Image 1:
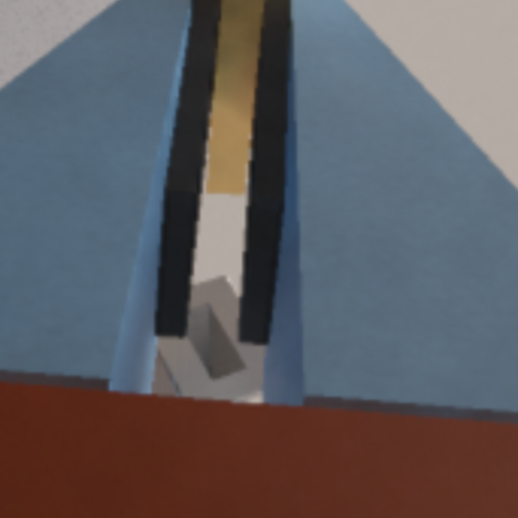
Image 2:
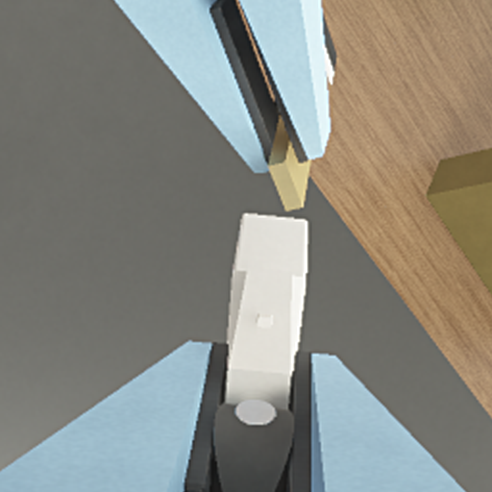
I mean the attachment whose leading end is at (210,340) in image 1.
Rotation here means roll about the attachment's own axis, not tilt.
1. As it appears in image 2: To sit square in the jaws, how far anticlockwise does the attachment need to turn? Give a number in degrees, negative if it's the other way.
0
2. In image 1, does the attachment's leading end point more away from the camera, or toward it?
Toward
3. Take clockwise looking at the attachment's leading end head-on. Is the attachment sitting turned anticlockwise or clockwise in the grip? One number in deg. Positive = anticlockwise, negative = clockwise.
0
